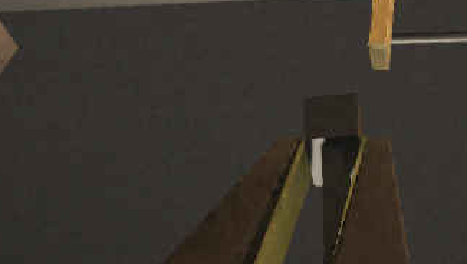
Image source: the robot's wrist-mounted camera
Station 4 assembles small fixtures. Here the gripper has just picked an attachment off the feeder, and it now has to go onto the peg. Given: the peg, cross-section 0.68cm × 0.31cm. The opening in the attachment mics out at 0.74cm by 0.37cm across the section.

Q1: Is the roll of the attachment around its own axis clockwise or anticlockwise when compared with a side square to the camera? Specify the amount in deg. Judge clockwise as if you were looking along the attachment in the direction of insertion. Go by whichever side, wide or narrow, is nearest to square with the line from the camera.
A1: anticlockwise, 6 deg

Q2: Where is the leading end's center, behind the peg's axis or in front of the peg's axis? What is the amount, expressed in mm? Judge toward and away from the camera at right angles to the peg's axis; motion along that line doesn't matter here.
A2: behind, 9.6 mm

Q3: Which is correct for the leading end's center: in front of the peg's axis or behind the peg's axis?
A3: behind

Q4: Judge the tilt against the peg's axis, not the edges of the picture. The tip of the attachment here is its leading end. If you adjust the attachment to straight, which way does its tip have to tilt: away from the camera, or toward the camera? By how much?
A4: Toward the camera, 5 degrees

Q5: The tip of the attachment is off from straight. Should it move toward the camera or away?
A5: toward
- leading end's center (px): [335, 118]
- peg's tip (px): [379, 59]
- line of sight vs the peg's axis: 49 deg
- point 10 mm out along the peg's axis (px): [375, 104]
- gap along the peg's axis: 6.4 mm
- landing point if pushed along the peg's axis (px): [338, 90]
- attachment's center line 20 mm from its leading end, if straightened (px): [323, 216]
